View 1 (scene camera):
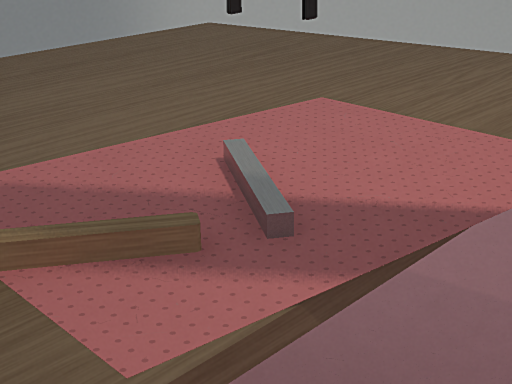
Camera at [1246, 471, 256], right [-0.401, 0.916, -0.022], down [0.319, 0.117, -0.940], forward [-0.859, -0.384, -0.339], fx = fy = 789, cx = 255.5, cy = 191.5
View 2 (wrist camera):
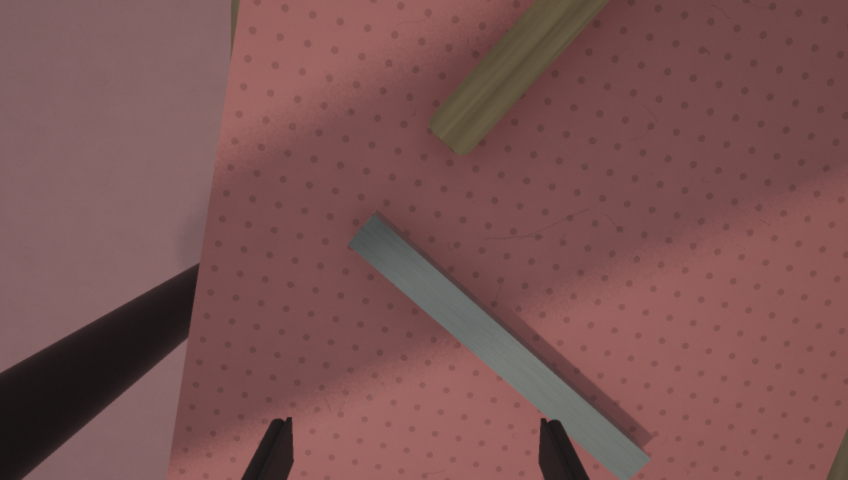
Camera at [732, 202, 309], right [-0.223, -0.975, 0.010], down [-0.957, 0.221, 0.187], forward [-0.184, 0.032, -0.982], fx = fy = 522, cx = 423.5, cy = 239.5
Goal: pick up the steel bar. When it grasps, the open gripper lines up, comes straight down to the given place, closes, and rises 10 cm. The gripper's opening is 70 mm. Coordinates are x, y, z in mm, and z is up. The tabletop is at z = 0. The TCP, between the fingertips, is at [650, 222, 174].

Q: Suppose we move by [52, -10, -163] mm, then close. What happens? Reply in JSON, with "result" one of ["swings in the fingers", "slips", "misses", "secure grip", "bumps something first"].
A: {"result": "misses"}

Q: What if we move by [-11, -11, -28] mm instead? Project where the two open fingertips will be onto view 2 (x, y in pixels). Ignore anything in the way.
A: [352, 414] and [557, 414]

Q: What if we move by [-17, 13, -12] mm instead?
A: [276, 473] and [500, 474]

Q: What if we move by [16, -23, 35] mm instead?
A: [337, 441] and [666, 442]
